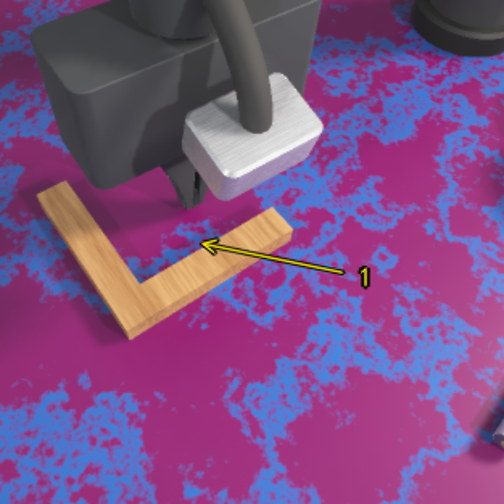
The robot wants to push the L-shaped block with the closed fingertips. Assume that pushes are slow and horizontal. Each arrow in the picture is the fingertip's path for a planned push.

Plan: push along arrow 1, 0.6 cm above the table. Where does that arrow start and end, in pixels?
From (342, 272) to (202, 243)

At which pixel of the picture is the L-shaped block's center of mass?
(152, 257)

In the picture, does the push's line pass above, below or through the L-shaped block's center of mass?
Above it

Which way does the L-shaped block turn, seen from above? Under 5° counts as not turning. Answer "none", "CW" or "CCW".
CCW
